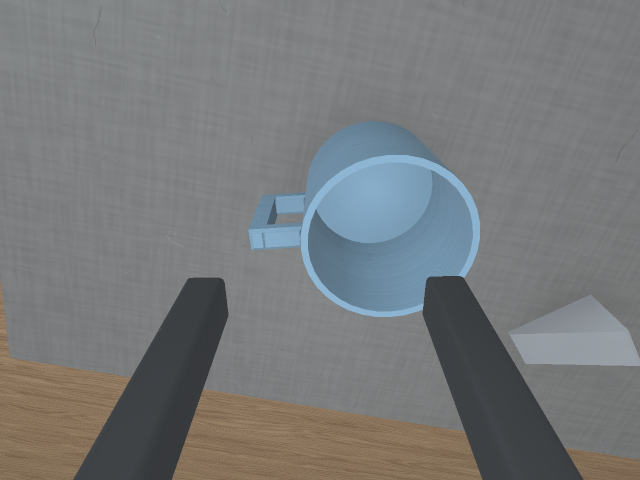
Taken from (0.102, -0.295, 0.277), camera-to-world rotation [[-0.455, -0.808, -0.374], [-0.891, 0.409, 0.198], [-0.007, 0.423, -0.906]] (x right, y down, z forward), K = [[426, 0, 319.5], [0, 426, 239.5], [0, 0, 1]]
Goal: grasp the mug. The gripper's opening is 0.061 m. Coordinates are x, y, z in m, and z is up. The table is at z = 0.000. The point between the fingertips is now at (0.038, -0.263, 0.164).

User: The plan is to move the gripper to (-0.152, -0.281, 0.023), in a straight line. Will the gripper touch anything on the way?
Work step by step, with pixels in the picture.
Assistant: Path of the gripper's tip: (325, 297) to (455, 375)
Height above the table: 0.164 m to 0.023 m
Nothing is in the way.
Answer: No.

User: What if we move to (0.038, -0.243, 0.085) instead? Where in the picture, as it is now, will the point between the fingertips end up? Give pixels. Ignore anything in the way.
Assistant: (287, 224)

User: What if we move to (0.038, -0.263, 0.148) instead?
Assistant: (324, 270)

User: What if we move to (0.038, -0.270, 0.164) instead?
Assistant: (346, 287)

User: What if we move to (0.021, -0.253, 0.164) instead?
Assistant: (320, 346)

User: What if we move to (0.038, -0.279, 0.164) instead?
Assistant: (370, 274)

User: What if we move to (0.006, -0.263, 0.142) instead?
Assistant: (361, 326)

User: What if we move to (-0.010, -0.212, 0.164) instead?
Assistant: (262, 445)

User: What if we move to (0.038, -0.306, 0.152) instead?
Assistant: (447, 223)
